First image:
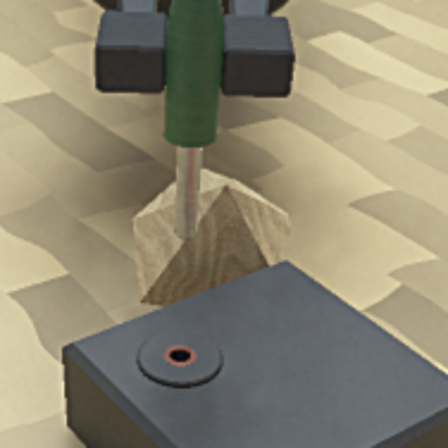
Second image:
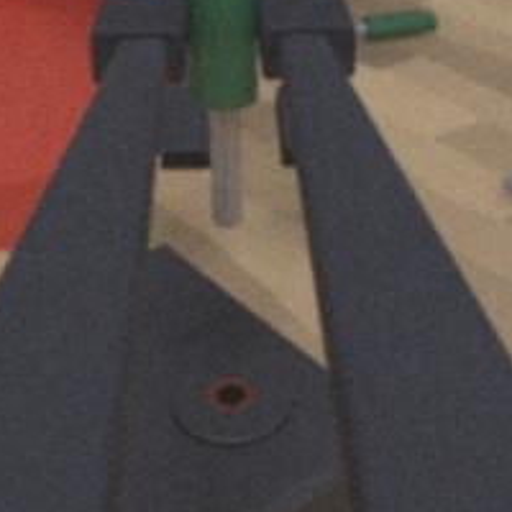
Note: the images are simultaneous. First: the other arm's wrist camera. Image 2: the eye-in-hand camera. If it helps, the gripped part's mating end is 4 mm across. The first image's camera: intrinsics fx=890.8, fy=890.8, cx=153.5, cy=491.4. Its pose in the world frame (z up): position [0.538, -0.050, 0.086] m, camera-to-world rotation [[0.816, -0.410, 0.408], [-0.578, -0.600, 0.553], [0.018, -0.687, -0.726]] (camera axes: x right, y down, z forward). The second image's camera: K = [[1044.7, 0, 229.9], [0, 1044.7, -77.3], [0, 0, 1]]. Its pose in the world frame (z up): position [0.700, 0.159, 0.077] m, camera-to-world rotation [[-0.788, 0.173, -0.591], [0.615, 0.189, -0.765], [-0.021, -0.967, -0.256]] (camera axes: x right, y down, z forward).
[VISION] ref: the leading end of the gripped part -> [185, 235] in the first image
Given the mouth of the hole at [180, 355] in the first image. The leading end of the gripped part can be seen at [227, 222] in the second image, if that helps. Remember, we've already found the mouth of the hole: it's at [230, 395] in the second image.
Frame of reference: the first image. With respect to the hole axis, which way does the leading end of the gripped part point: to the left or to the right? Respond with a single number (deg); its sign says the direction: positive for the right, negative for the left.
0.0
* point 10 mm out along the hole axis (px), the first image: [182, 313]
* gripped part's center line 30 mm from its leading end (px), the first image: [194, 58]
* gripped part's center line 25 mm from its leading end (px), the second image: [223, 45]
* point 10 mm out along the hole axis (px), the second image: [229, 332]
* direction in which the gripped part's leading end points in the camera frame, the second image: [0.02, 0.97, 0.26]
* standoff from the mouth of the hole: 27 mm
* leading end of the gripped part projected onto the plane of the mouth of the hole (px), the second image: [231, 394]
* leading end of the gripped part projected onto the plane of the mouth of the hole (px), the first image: [179, 356]

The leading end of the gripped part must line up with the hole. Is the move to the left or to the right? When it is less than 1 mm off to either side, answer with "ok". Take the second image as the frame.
ok
